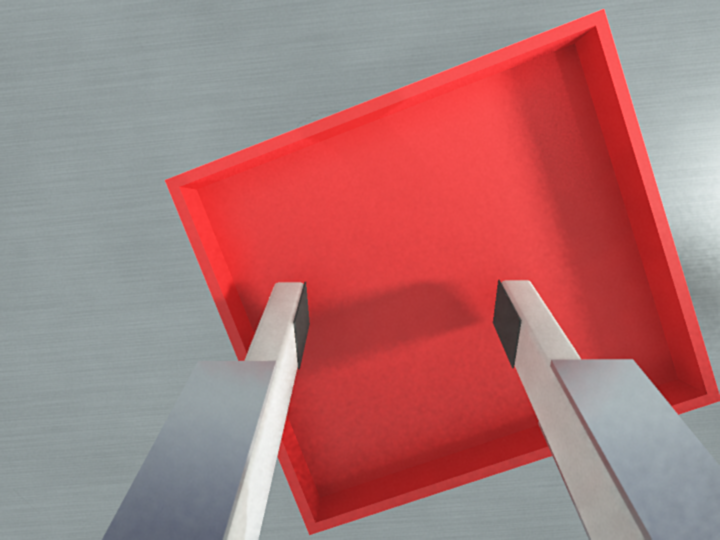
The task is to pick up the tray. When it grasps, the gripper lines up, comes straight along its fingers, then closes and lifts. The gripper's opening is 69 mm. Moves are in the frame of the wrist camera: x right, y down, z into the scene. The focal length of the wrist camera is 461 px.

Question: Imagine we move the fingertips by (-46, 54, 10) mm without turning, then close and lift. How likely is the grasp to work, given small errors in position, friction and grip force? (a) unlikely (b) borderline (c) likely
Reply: c

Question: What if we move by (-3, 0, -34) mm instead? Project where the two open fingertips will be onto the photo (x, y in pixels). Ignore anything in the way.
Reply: (286, 311) and (520, 309)
